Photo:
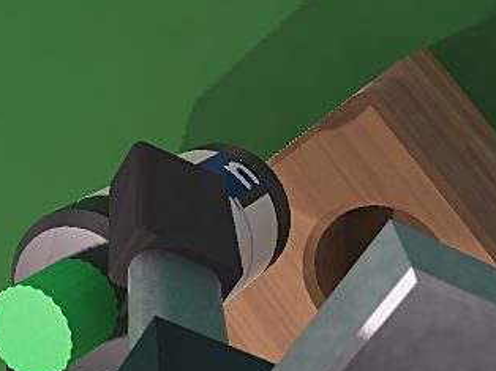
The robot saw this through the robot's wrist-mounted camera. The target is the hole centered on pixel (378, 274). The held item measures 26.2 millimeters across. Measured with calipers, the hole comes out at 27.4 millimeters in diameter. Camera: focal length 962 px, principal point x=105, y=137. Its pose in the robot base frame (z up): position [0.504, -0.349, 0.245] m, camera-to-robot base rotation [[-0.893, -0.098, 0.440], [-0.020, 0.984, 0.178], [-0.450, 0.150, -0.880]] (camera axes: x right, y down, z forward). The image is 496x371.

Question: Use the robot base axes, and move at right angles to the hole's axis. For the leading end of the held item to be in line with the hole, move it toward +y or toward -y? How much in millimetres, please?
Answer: 16 mm +y
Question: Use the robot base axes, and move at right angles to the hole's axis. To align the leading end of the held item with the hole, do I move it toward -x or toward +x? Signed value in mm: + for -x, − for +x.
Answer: +23
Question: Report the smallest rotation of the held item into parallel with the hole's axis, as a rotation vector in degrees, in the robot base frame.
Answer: [0, 0, 0]
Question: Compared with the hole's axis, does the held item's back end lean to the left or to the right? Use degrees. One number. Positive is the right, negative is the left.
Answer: 0
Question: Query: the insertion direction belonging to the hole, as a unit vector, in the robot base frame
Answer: [-0.05, -0.05, -1.00]
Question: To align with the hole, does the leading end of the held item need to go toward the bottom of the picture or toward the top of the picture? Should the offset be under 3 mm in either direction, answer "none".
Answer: down
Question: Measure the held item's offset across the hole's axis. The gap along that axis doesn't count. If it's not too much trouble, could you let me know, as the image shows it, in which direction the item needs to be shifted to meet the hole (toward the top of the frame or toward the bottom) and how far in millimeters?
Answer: Toward the bottom of the frame, 16 mm
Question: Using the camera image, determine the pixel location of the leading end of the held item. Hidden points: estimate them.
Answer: x=227, y=209
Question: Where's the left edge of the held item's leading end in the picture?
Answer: x=174, y=201
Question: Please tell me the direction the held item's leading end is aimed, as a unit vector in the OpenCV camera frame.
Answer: [0.50, -0.19, 0.84]
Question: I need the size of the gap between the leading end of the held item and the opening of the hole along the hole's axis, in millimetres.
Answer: 22
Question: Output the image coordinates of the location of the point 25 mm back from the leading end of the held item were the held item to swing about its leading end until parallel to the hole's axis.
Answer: x=168, y=247
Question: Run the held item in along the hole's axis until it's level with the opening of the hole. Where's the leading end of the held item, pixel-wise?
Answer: x=269, y=182
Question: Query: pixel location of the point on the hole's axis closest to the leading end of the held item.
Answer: x=346, y=313
